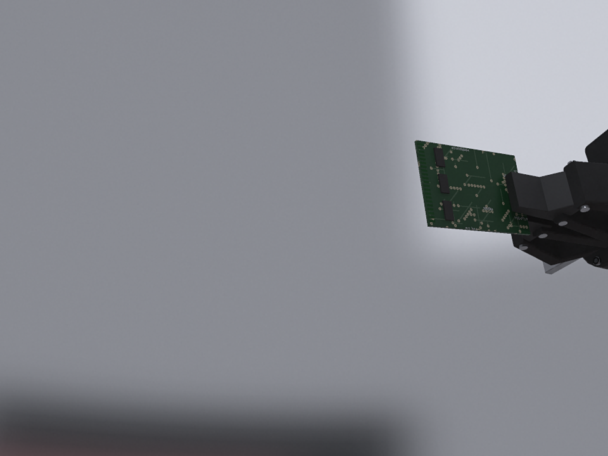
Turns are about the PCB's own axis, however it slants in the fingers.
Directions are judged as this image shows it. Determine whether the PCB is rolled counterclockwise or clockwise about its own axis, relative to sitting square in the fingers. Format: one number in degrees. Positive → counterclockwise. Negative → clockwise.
-9
